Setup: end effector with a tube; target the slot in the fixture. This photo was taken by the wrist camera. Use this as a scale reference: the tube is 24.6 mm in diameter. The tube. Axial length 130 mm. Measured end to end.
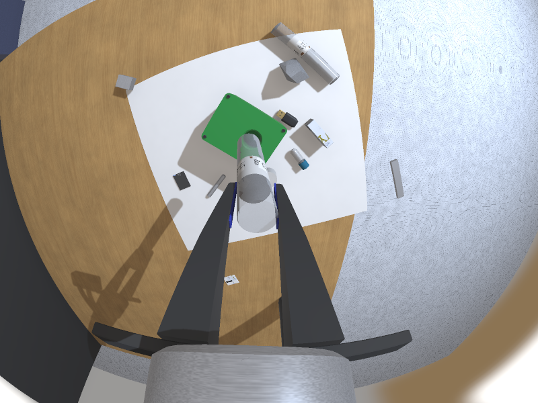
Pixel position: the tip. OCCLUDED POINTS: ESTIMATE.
(248, 143)
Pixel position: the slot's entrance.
(251, 139)
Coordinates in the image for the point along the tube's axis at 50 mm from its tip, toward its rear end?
(250, 162)
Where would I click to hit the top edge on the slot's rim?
(251, 130)
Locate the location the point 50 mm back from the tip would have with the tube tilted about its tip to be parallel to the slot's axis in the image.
(245, 153)
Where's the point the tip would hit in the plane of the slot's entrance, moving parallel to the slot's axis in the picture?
(251, 134)
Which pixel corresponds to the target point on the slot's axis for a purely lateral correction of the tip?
(249, 150)
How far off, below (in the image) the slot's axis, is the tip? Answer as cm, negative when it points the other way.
-0.8
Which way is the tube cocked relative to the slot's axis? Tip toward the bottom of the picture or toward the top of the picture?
Up
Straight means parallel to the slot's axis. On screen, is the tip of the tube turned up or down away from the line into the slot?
up
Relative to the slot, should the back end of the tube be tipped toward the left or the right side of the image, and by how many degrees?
Toward the left side, 5 degrees
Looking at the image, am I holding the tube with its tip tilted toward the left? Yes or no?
Yes
